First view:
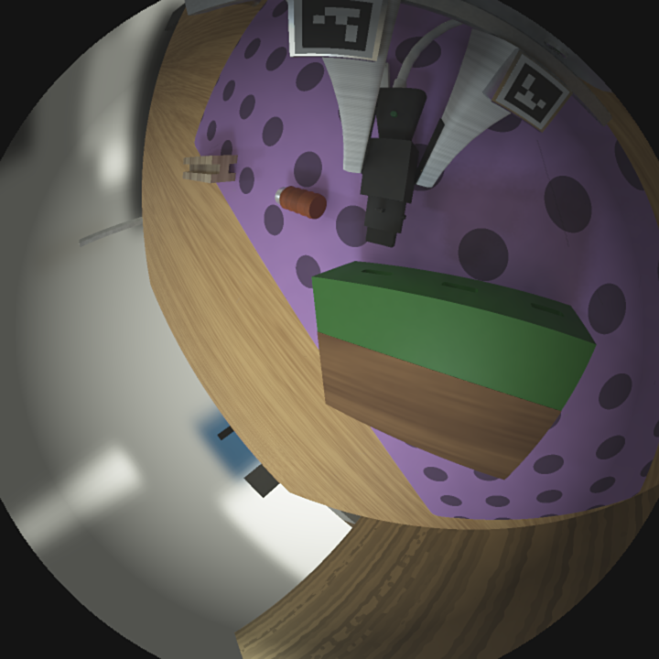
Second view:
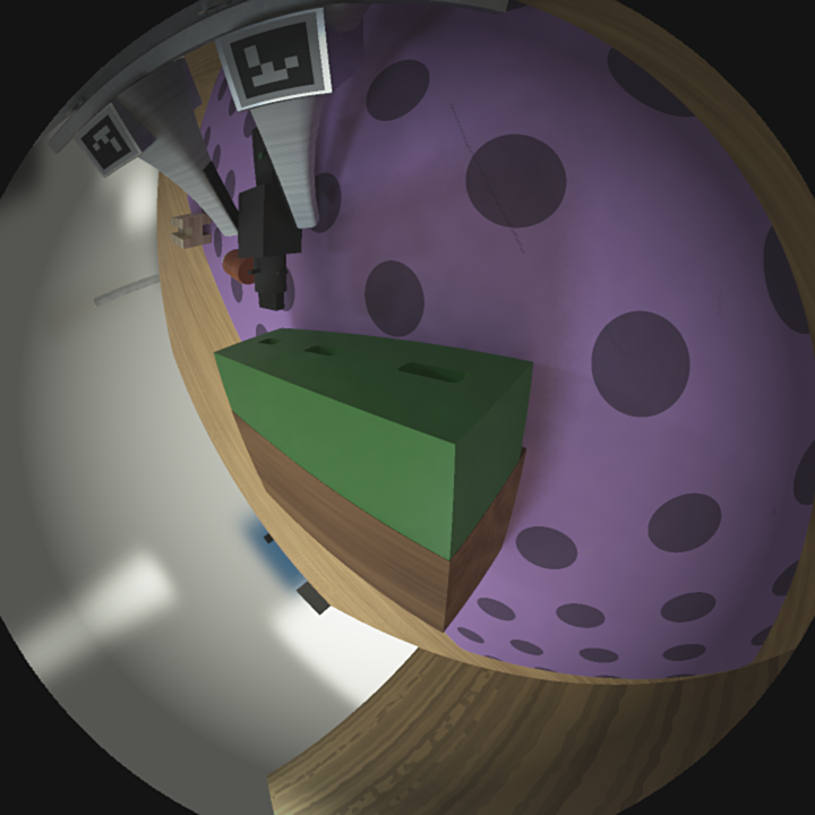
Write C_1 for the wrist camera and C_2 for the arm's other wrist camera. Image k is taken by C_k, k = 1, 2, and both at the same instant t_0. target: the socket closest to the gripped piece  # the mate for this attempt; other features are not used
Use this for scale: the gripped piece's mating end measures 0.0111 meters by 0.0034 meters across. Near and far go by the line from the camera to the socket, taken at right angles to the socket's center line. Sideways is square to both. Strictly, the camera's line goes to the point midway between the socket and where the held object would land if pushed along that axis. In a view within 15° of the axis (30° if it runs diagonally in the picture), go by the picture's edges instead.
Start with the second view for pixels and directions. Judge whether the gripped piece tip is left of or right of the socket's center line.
Right

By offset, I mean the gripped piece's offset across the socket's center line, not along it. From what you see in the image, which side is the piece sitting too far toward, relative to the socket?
The right

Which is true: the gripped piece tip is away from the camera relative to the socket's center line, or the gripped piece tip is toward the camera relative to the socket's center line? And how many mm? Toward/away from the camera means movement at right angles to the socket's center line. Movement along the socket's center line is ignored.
1.4 mm away

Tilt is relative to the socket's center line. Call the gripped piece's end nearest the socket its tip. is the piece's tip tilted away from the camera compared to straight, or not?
yes

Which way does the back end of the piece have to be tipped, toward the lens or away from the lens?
Away from the lens

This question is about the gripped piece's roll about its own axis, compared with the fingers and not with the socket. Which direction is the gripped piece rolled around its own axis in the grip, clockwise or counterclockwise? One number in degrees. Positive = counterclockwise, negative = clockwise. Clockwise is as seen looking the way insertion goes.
-28.8
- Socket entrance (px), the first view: (377,272)
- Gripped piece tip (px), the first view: (379,243)
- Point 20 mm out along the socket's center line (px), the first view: (376,219)
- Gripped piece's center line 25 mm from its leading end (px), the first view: (389,179)
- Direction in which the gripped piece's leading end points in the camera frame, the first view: [-0.09, 0.83, 0.55]
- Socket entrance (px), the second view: (270,341)
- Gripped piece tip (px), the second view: (271,308)
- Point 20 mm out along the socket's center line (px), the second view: (258,282)
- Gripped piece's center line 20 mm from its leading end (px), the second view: (269,247)
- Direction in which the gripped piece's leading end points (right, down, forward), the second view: [-0.09, 0.83, 0.55]
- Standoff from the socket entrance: 10.6 mm
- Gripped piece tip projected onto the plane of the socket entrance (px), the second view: (277,338)
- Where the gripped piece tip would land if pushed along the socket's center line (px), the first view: (380,270)
